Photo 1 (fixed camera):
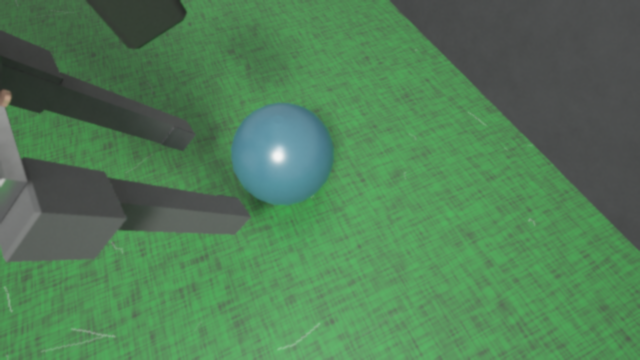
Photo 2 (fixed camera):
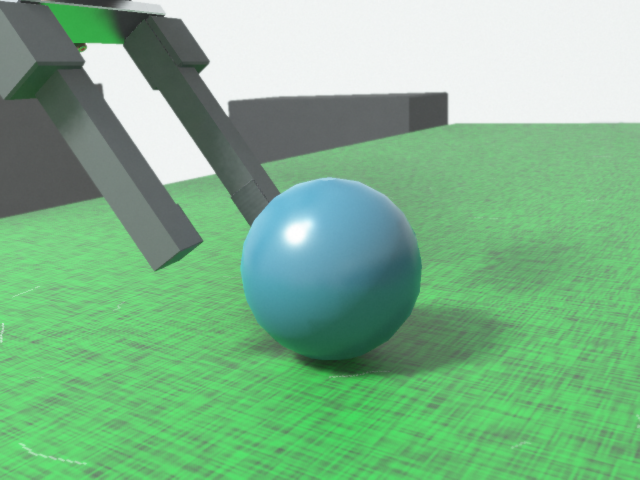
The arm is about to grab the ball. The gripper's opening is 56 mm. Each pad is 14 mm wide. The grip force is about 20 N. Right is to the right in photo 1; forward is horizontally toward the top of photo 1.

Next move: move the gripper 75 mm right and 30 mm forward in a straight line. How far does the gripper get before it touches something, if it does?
About 28 mm
